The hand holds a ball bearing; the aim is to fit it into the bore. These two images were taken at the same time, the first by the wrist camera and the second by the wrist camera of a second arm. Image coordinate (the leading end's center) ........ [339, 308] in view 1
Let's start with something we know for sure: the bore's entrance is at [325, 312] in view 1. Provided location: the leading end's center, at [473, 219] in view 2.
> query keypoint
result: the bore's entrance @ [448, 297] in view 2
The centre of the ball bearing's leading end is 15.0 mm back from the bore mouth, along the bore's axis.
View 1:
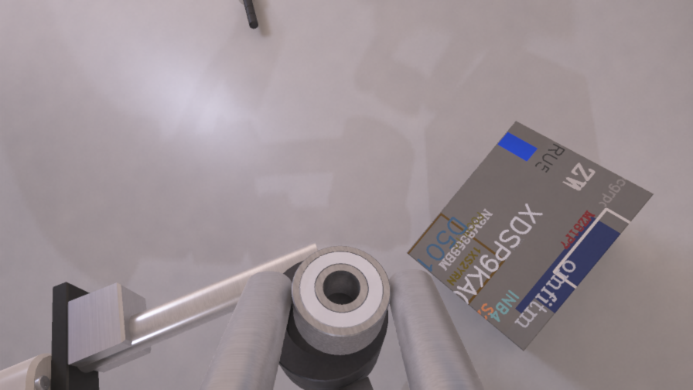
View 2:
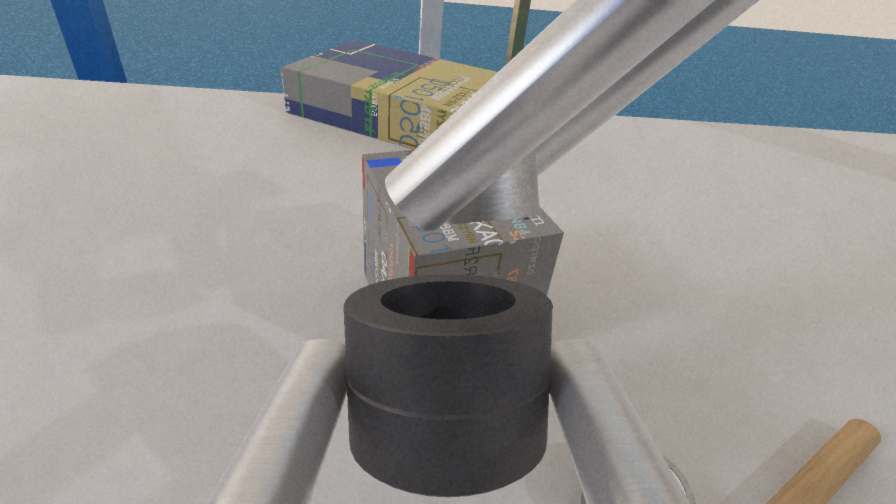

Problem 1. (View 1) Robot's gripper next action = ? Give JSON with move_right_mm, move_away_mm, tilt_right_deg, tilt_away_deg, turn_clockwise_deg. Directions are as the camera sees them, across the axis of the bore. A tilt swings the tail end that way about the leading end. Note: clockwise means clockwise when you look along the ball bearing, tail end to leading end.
{"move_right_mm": -4.2, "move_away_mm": 4.0, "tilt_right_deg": -4, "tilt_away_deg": -6, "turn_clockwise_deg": 0}
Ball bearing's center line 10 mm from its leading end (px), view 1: [341, 292]
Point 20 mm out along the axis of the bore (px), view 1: [322, 290]
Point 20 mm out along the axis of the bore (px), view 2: [448, 195]
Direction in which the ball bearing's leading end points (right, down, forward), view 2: [0.09, 0.99, 0.10]
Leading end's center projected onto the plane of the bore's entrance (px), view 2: [472, 293]
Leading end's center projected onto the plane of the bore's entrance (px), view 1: [339, 323]
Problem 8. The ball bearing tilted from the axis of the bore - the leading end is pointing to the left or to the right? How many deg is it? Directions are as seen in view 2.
Right, 5°
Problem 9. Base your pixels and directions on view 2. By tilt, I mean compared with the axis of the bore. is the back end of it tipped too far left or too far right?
left
